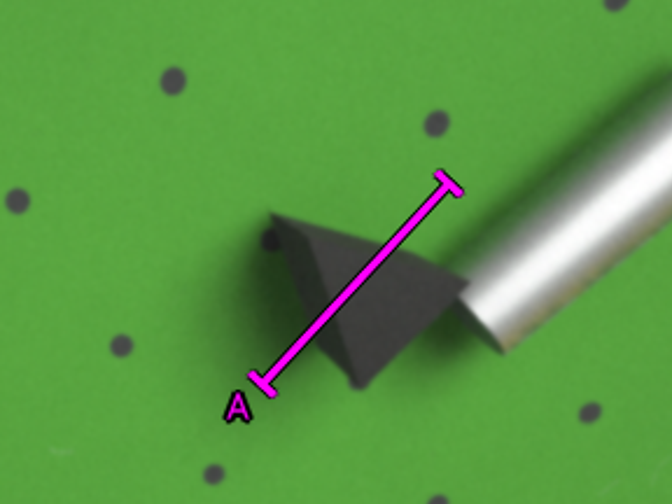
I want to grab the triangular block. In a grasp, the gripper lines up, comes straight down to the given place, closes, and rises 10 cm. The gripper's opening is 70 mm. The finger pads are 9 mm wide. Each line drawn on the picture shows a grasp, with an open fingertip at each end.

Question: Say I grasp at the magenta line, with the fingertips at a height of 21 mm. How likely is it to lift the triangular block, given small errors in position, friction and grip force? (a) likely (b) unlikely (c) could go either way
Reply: a
